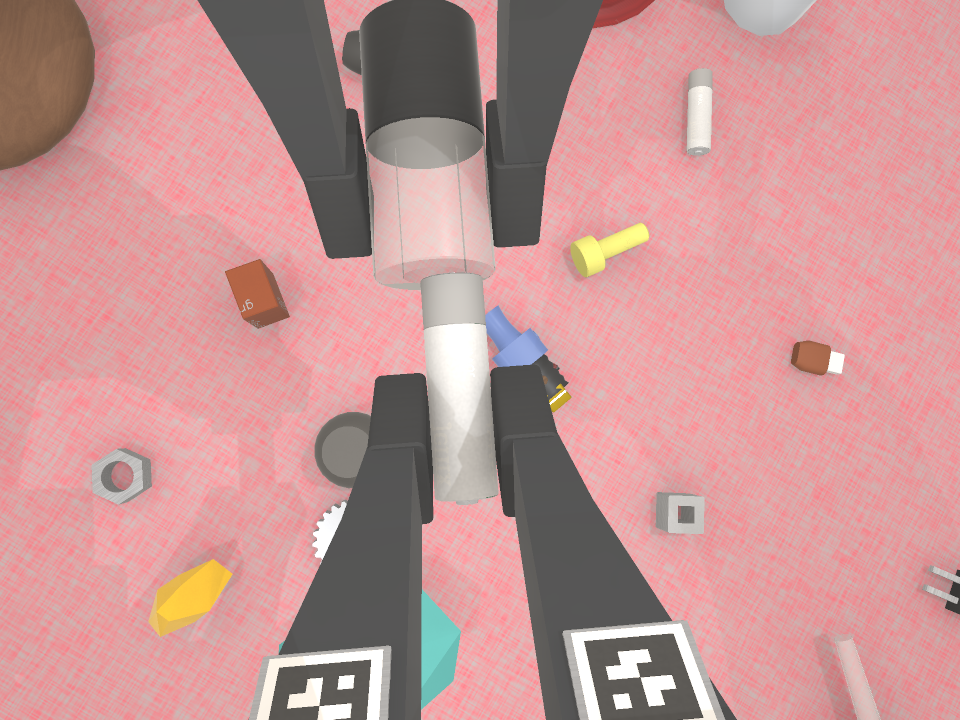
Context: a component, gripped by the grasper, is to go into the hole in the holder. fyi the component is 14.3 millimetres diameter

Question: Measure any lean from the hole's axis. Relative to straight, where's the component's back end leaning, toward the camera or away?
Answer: It's leaning away from the camera.
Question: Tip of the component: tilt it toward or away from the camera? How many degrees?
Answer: Away, 3°
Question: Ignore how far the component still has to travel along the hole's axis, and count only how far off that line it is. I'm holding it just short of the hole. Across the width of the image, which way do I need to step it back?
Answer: To the left.
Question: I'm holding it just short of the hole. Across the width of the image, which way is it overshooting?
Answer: To the right.
